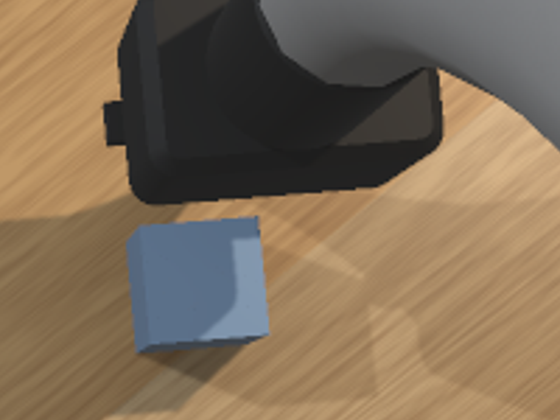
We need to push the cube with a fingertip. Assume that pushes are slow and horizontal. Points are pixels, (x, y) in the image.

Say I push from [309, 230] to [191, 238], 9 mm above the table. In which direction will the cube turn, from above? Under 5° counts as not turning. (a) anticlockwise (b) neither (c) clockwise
a
